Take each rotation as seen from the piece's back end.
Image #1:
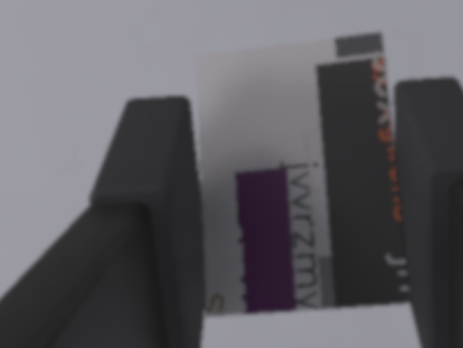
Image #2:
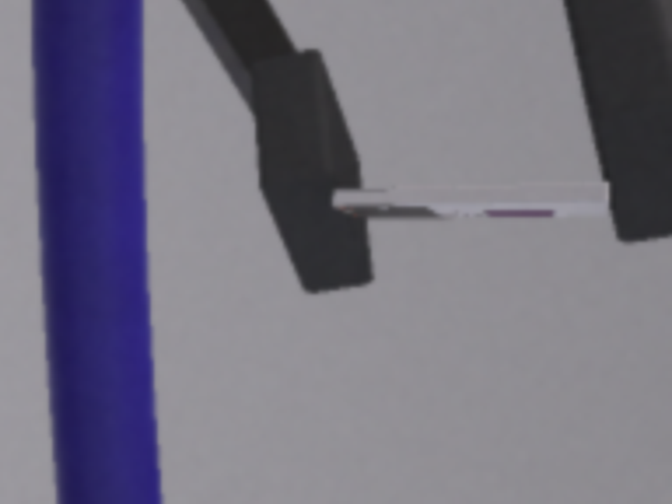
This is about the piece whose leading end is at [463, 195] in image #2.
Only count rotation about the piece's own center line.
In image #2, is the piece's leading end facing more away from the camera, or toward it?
toward
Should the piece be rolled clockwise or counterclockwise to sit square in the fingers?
clockwise
